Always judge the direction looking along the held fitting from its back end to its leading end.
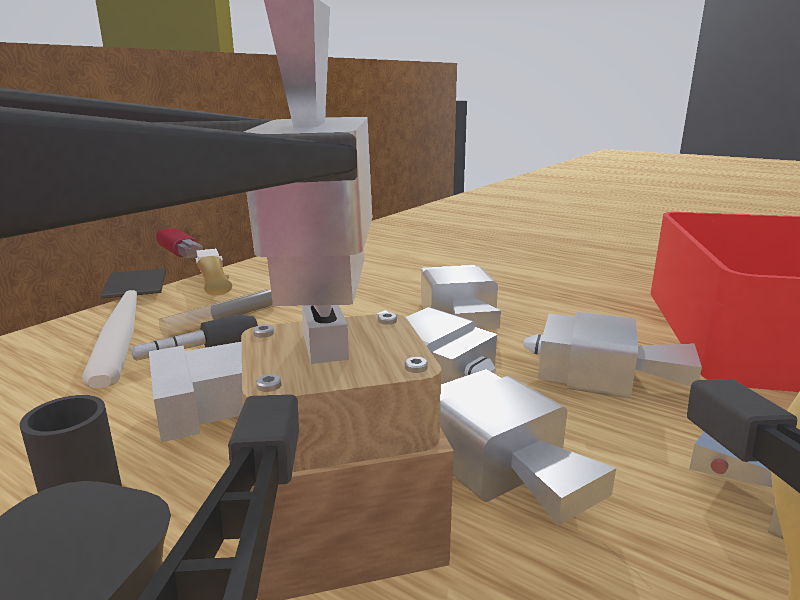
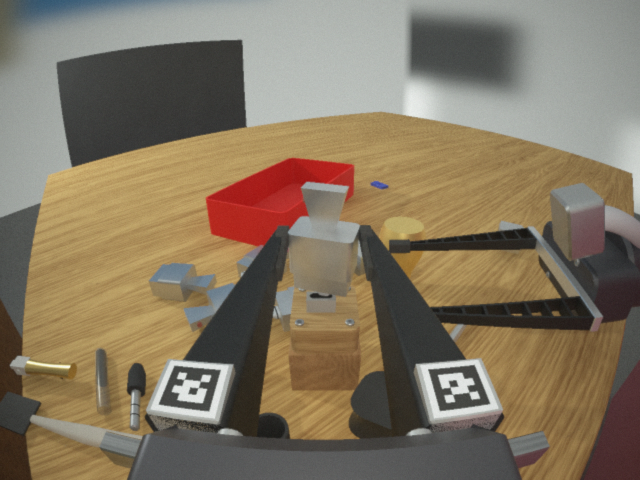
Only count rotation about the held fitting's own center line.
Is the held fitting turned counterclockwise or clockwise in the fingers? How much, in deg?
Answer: 16° clockwise
